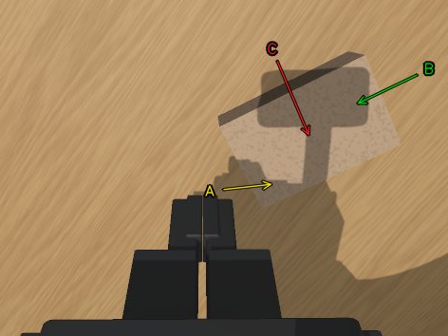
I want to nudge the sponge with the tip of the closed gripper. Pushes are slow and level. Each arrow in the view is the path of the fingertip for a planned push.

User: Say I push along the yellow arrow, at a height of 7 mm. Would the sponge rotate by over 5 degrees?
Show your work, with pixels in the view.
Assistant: The push goes from (223, 189) to (270, 184).
In the view, it goes mostly right.
The center of mass is at (305, 129). Projected to the push's height, it's at (302, 126).
The push's line passes below the center of mass.
Pushing right, below the center of mass, turns it counterclockwise.
Answer: Yes
